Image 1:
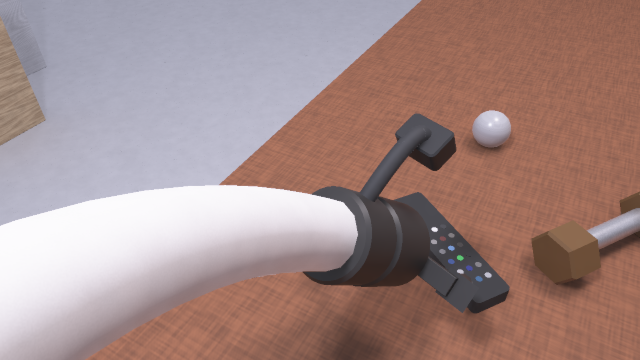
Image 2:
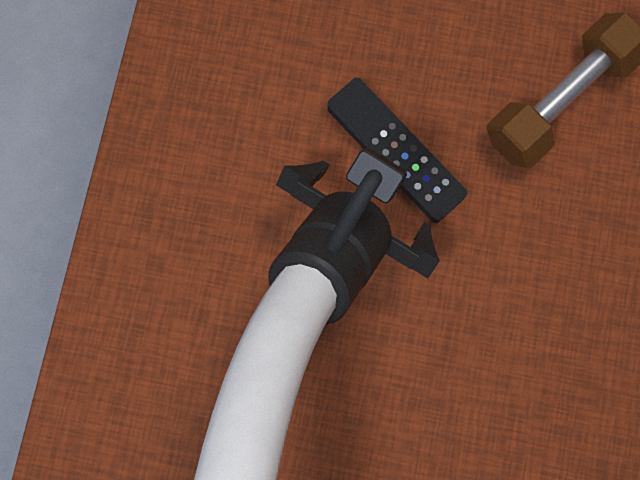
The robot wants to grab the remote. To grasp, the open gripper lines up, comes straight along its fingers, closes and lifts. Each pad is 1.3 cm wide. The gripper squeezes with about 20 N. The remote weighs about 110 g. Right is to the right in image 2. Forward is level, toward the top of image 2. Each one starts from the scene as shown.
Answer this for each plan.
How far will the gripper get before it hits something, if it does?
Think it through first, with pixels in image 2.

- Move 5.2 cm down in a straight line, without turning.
Path of the gripper's tip: (374, 197) to (371, 208)
Height above the table: 6.5 cm to 1.3 cm
Nothing is in the way.
Answer: All the way

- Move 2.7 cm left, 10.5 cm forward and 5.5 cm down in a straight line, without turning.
Path of the gripper's tip: (374, 197) to (344, 110)
Height above the table: 6.5 cm to 1.0 cm
After 9.3 cm, a finger hits the remote at (393, 160).
Answer: About 9.3 cm
